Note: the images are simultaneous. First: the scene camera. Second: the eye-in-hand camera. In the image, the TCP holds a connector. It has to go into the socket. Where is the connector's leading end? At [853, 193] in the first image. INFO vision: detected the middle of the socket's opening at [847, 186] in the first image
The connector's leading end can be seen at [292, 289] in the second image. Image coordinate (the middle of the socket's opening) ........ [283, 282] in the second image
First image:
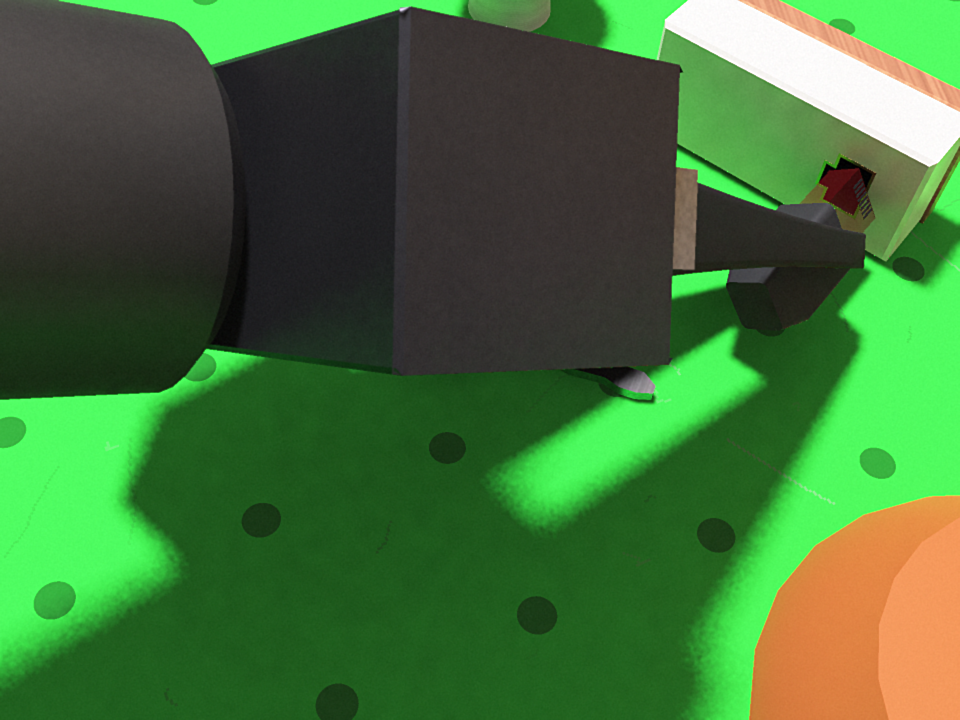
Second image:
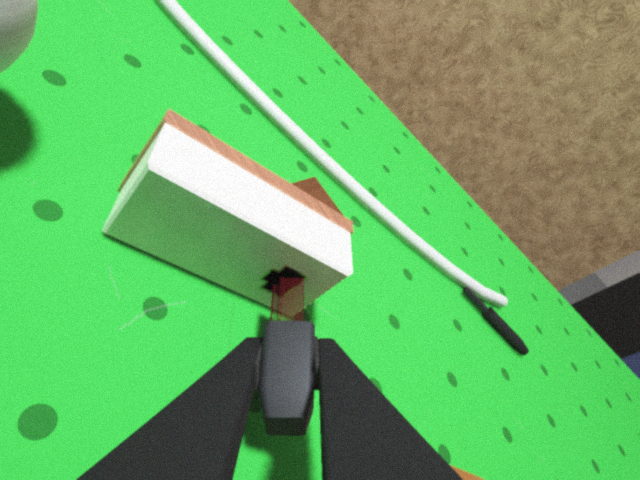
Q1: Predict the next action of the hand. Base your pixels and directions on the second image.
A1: Twist the connector 38° clockwise, as seen from its rear end. Shift the connector 2.7 mm left. Then push it straight in.
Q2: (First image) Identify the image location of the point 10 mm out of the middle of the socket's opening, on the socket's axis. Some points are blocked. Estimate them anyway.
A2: [823, 213]
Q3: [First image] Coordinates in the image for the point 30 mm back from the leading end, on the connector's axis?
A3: [778, 279]
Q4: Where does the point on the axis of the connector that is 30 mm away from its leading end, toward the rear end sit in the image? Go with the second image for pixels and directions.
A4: [287, 389]
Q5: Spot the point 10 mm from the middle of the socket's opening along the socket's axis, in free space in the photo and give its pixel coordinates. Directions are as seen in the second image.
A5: [281, 310]
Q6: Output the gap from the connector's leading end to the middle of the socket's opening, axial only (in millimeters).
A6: 2.6 mm
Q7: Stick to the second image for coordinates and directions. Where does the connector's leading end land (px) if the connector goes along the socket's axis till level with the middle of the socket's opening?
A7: [292, 282]
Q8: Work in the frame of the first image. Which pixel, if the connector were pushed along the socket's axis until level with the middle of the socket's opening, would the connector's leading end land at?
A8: [859, 186]
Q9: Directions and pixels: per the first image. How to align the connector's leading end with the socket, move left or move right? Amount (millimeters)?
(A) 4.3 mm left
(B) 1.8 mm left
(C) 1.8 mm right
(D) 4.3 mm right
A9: B
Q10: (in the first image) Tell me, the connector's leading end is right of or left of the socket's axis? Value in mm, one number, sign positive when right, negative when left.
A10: 1.8
